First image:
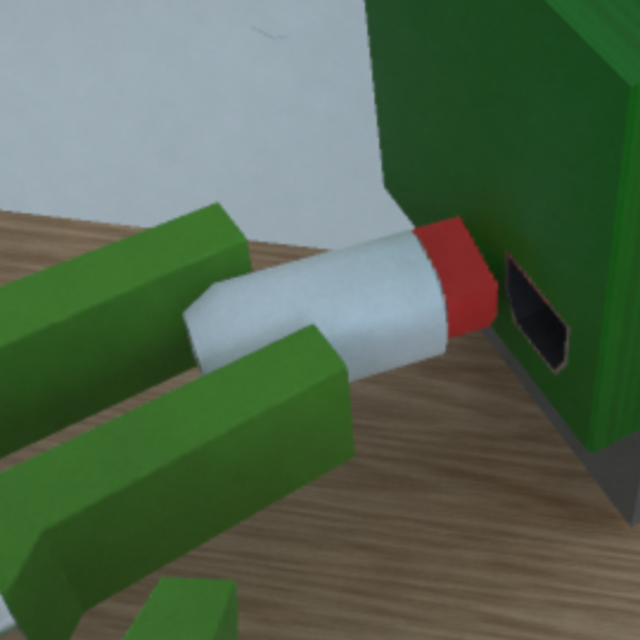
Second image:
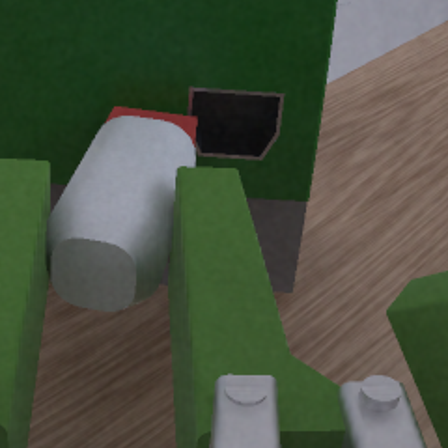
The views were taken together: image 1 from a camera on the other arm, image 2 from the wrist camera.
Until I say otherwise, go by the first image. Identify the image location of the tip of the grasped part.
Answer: (478, 276)
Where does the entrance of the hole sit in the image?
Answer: (535, 319)
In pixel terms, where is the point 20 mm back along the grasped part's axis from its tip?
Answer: (364, 309)
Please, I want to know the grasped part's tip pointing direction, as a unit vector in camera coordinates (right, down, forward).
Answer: [0.93, -0.30, 0.23]
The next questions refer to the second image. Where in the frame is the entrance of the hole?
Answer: (233, 124)
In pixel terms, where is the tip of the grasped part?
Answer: (154, 140)
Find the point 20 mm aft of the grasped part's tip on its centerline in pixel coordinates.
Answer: (132, 189)
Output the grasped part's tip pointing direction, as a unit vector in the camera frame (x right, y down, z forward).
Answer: [0.21, -0.35, 0.91]
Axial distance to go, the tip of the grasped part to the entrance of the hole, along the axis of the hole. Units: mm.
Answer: 2 mm
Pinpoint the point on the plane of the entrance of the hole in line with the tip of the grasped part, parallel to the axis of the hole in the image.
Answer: (154, 137)
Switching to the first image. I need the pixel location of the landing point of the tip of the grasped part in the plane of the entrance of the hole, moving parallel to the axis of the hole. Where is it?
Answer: (486, 273)
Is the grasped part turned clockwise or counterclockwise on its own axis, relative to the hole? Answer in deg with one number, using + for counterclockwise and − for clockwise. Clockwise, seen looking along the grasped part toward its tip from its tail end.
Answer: 0.0
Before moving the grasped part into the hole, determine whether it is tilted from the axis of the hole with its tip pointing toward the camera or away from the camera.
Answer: Toward
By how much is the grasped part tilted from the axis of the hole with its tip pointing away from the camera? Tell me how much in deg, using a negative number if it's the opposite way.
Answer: -3.0
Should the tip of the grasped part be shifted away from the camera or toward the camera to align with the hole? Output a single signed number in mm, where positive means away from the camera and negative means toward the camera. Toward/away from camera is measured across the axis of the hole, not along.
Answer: -12
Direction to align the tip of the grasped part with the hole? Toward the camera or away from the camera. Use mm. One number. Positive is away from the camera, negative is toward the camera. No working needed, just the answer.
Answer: -12
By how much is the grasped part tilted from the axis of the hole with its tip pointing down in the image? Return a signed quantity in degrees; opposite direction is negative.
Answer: 8.1
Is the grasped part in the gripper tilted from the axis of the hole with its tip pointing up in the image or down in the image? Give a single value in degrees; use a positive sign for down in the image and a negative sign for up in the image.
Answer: 8.1
